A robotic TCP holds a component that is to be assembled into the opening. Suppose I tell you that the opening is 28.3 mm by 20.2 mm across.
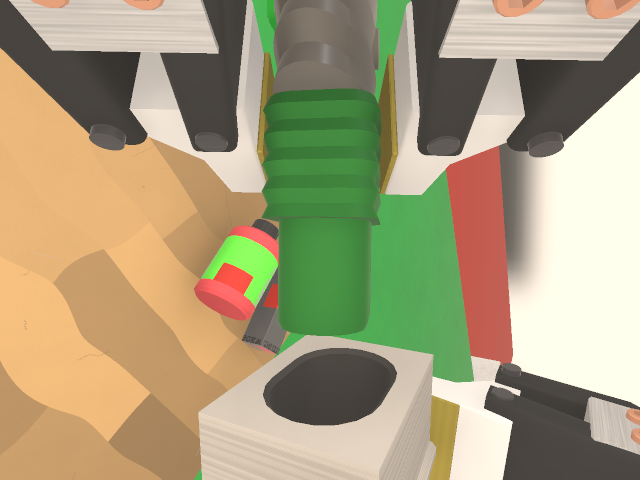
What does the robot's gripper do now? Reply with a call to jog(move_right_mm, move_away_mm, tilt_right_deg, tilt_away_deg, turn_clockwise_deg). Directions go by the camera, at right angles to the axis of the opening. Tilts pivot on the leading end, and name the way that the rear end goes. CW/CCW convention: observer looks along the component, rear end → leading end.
jog(1.4, -4.0, -1, -8, 17)

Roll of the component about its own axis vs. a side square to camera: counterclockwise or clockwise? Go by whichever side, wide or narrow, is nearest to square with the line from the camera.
Clockwise

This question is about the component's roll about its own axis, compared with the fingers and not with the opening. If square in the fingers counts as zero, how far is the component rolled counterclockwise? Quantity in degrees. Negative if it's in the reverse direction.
-9
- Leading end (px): x=326, y=321
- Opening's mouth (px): x=333, y=379
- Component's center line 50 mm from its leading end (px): x=329, y=70
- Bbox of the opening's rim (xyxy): [269, 349, 390, 421]
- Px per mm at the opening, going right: 5.1
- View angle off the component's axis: 78°
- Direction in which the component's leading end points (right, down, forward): [-0.01, 1.00, 0.01]
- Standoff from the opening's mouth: 10 mm
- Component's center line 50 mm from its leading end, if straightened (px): x=326, y=56
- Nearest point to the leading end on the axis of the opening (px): x=333, y=328
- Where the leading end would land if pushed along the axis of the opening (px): x=326, y=369
